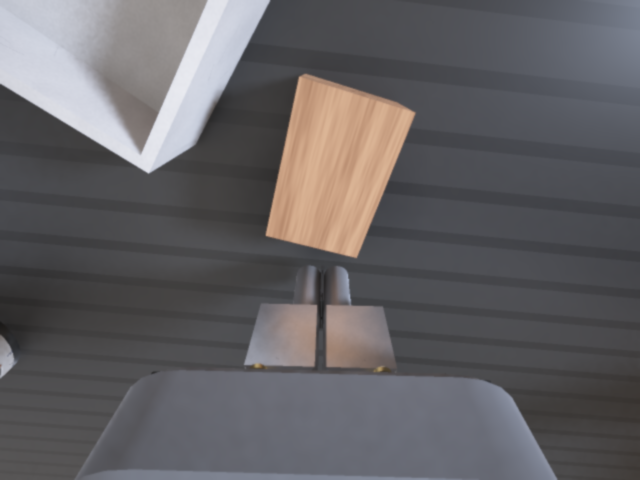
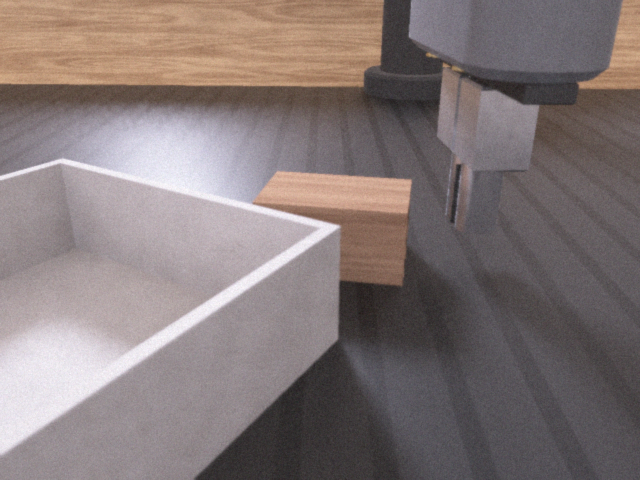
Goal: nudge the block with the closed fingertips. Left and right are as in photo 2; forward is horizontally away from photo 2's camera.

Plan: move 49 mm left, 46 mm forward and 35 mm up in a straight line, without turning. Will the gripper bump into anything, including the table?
Yes
